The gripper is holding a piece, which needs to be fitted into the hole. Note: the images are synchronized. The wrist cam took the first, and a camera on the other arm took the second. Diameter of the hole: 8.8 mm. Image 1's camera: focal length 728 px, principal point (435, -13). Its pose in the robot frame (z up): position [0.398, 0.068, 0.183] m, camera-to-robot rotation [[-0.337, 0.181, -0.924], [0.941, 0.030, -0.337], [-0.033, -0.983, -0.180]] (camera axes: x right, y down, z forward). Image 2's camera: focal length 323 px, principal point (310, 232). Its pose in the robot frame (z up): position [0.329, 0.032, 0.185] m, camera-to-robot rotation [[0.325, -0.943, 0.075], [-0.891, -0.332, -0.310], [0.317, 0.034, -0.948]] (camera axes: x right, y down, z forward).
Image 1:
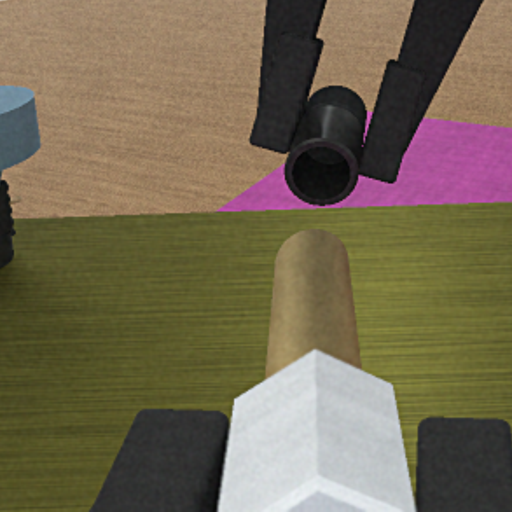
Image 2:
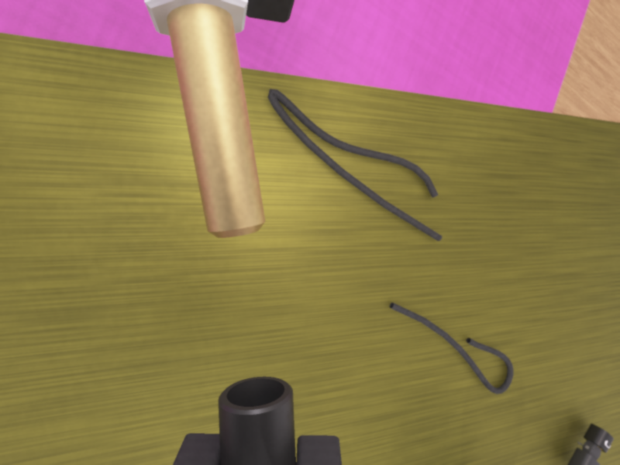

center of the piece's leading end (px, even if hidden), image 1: (312, 259)
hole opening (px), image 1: (321, 173)
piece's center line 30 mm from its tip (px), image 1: (314, 438)
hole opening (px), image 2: (256, 391)
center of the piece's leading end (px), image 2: (238, 233)
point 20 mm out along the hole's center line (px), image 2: (250, 261)
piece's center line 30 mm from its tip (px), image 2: (199, 13)
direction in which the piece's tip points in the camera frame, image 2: [0.14, 0.98, 0.16]
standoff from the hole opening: 24.4 mm
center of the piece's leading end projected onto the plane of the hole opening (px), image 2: (245, 398)
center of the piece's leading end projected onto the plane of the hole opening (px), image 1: (332, 163)
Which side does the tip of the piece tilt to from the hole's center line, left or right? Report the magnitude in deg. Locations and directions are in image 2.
right, 7°
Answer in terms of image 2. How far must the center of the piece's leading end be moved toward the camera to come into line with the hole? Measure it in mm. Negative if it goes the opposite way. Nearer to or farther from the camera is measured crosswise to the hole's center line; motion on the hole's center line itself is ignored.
-1.8
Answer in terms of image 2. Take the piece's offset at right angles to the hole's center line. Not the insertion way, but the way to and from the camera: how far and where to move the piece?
1.8 mm farther from the camera
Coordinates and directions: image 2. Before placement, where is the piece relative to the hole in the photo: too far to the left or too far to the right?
It's too far to the left.
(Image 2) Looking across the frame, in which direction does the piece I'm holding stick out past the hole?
To the left.
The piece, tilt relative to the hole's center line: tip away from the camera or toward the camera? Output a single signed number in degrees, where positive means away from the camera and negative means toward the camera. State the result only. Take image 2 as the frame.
8
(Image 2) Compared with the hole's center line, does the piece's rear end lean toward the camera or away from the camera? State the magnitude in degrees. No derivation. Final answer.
toward, 8°
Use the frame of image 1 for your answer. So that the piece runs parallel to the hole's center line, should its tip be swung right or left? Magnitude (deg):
right, 6°
